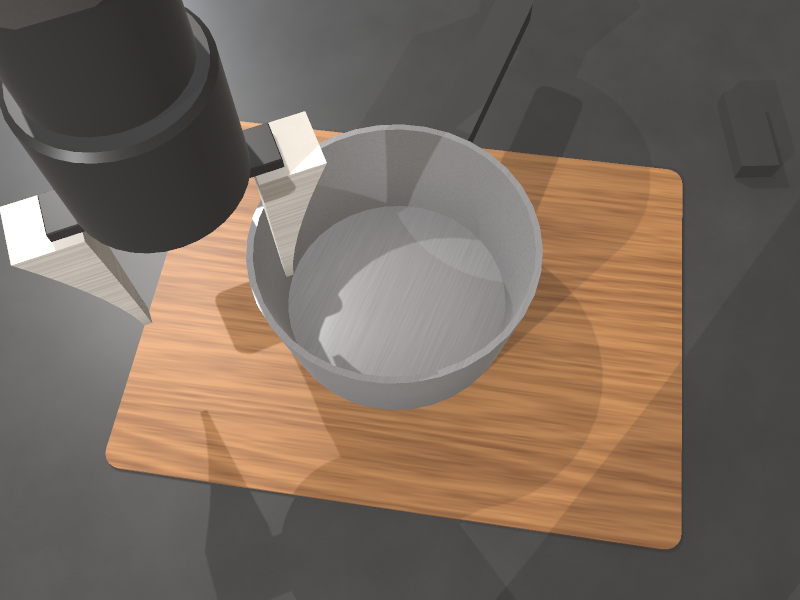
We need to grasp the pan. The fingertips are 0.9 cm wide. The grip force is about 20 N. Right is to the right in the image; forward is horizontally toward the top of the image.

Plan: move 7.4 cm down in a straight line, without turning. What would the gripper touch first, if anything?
The pan
